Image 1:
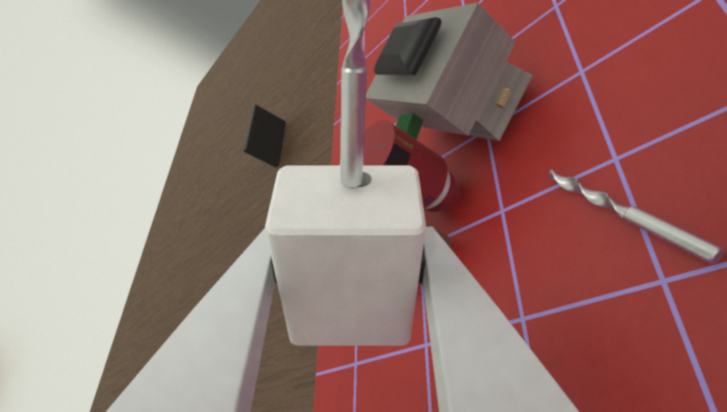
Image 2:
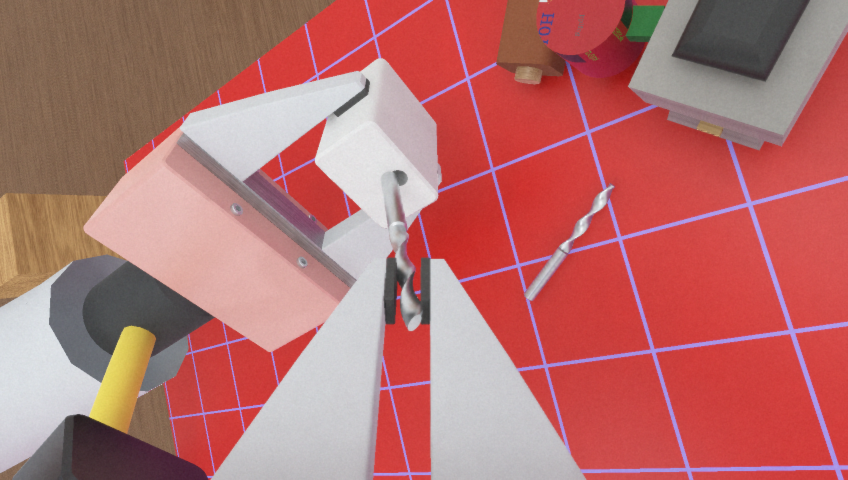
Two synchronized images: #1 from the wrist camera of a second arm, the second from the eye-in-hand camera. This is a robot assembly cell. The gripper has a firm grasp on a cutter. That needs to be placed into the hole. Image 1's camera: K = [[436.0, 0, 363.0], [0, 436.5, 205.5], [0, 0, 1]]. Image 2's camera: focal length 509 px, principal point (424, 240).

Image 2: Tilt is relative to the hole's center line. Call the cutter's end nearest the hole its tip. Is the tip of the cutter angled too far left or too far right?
Too far left
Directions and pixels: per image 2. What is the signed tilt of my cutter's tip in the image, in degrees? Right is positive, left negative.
-8°
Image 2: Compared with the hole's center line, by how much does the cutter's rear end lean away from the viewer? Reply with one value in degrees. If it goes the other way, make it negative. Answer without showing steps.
-4
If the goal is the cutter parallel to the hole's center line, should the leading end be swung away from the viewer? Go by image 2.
No
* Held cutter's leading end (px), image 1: (351, 183)
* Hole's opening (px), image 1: (359, 179)
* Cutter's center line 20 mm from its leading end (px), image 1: (353, 108)
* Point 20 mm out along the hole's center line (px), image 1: (359, 111)
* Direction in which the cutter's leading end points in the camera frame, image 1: [-0.04, 0.83, 0.56]
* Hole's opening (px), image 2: (398, 178)
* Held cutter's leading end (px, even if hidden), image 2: (388, 178)
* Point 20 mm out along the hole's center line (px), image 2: (395, 215)
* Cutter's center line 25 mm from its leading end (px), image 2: (396, 221)
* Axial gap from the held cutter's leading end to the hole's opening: 1 mm
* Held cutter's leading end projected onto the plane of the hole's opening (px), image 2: (388, 177)
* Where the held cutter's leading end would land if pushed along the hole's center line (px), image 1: (351, 184)
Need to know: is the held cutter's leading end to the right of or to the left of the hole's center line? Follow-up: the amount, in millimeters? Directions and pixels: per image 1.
2 mm left
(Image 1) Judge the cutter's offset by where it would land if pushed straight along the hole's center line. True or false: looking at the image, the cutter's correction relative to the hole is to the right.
True
